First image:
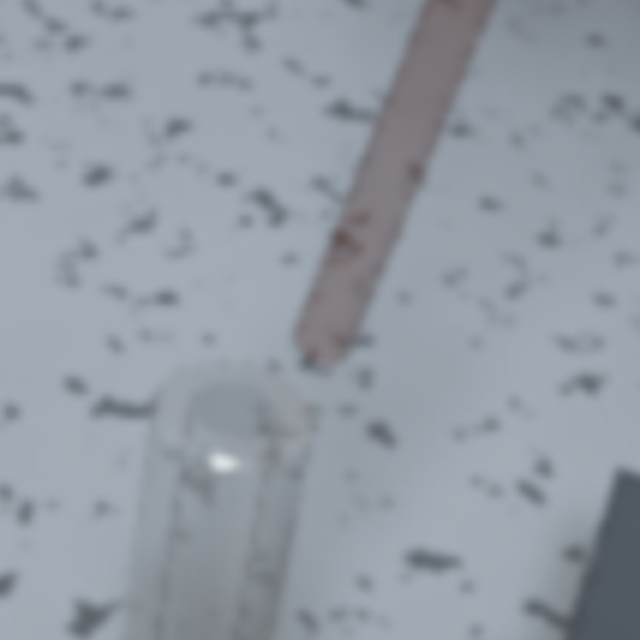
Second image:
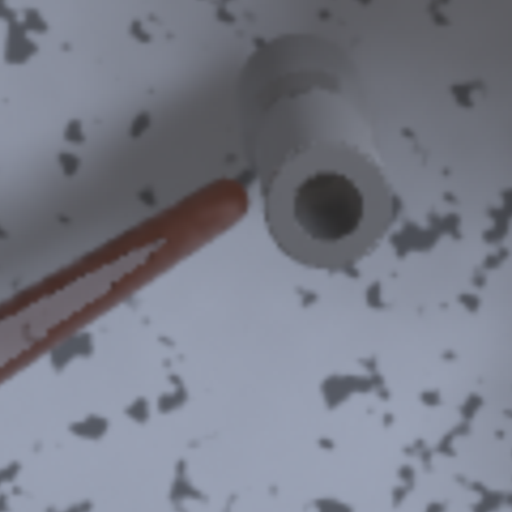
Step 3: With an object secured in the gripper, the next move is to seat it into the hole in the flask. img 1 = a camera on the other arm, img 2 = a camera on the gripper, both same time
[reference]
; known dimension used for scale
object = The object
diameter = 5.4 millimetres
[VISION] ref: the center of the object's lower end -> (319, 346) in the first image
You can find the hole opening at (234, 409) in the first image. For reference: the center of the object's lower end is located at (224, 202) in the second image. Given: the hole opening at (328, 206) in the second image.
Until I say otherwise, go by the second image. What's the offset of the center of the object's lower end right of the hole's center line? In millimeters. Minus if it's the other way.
-11.4
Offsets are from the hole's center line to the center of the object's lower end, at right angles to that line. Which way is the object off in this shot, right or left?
It's off to the left.
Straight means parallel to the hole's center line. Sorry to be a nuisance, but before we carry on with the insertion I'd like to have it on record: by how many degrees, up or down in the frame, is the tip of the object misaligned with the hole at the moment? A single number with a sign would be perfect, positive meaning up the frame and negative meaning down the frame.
-4.5°
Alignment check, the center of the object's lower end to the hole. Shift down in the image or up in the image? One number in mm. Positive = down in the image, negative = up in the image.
+0.7
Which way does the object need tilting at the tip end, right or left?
Left
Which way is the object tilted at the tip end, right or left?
Right
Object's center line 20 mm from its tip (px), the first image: (397, 155)
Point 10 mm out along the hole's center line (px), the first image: (249, 319)
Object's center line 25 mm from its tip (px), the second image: (177, 231)
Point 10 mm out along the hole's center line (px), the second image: (333, 225)
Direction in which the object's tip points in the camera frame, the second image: [0.20, -0.04, 0.98]
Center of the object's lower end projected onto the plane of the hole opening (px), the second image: (224, 200)
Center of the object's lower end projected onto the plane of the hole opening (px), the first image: (318, 356)
